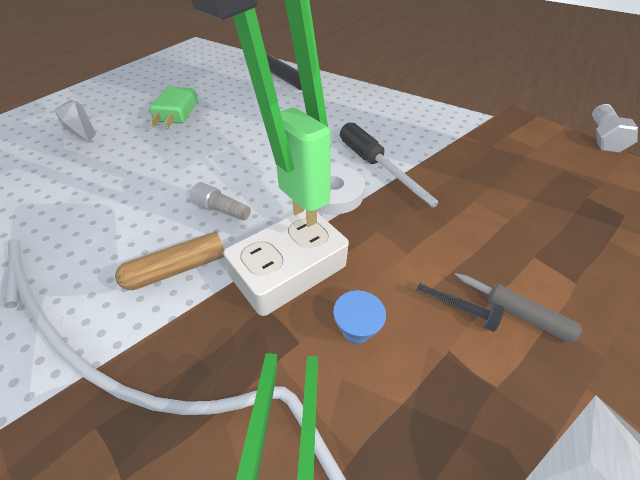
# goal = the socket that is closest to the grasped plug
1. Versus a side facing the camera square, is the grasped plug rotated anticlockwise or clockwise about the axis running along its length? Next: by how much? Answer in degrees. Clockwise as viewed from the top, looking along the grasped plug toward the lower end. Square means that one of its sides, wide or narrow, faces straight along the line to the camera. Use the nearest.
anticlockwise, 34 deg

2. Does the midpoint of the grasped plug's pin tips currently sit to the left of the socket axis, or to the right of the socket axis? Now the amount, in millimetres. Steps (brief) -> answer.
Lower end at (305,218), socket at (308,233)
Gap along the axis ≈ 12.0 mm
Pushed straight in, it lands at (305,233)
Its miss has a component of 2.7 px to the left
Scale that way ≈ 1.69 px/mm
Offset = 2.7 / 1.69 = 1.6 mm
Answer: left, 1.6 mm

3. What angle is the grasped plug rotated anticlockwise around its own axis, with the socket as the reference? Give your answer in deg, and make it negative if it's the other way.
0
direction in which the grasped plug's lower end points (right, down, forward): [0.01, 0.71, 0.70]
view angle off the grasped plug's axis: 49 deg
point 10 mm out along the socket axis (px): (308,220)
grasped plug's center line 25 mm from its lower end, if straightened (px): (304,183)
